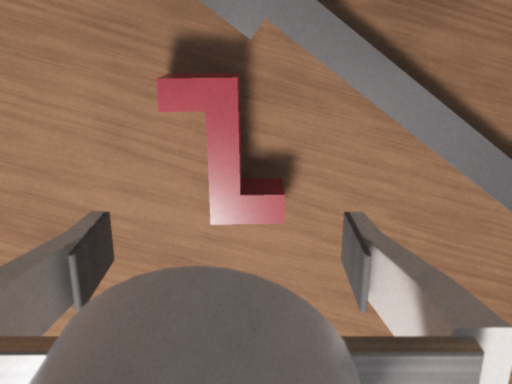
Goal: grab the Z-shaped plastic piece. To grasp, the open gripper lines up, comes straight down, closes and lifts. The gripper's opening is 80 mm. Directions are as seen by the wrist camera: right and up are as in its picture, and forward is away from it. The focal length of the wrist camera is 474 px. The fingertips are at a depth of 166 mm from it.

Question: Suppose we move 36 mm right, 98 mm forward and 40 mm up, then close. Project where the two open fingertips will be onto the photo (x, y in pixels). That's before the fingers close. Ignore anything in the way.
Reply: [231, 147] and [374, 147]

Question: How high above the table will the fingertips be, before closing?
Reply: 16 mm

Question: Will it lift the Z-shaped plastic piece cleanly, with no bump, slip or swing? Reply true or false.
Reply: false

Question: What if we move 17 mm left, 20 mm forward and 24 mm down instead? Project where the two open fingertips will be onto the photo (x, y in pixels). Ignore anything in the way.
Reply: [83, 292] and [288, 292]

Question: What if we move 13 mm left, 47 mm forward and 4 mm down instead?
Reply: [116, 236] and [294, 236]

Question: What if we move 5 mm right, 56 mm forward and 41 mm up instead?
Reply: [158, 136] and [330, 136]
